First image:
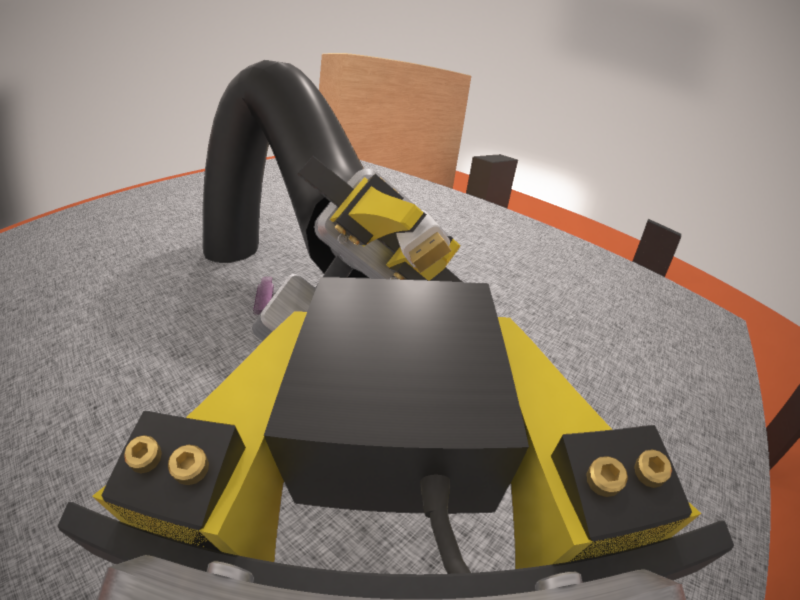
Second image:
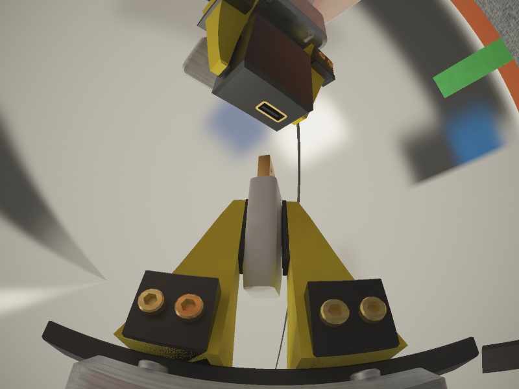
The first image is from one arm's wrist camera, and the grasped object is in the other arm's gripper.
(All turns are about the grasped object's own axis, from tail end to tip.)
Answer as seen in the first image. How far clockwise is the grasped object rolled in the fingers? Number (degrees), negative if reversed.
12.0
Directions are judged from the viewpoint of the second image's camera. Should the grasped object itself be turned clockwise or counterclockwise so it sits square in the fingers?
Clockwise
